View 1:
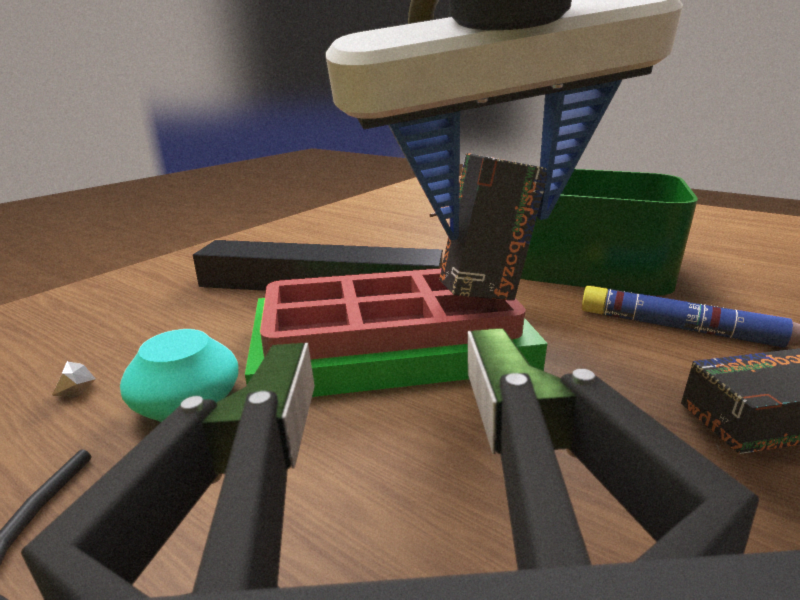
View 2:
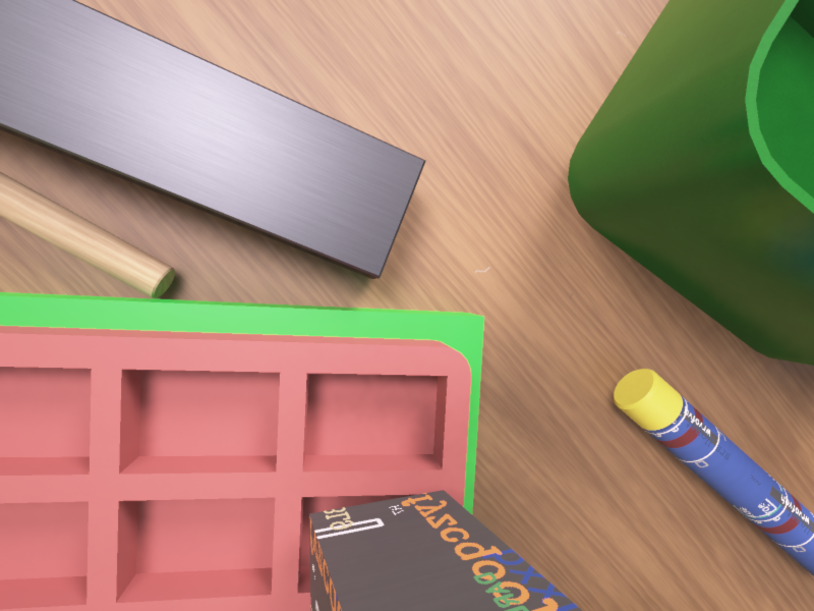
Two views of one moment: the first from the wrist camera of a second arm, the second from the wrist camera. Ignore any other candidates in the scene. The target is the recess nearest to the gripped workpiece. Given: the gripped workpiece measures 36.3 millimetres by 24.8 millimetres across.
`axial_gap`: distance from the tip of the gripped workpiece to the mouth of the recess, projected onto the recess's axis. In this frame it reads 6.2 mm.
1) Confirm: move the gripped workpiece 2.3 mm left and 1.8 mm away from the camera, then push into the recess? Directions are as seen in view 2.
No. Tilt the gripped workpiece's tail end 12.1° left and 2.4° away from the camera, pivoting on its tip. Turn it 3.2° clockwise, as seen from its tail end. Then make that move, and push it straight in.
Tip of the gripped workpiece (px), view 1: (475, 291)
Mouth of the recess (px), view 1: (473, 302)
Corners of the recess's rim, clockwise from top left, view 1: (434, 296), (496, 290), (514, 310), (446, 316)
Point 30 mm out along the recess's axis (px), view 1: (476, 252)
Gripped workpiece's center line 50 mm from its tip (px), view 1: (496, 202)
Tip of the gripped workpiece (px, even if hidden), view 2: (380, 547)
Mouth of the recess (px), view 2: (370, 542)
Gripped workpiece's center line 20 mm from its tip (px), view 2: (407, 594)
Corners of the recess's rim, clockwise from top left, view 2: (301, 496), (440, 493), (435, 585), (297, 593)
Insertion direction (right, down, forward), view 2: [-0.15, -0.05, 0.99]
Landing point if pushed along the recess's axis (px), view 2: (377, 534)
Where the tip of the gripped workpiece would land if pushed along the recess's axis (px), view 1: (475, 300)
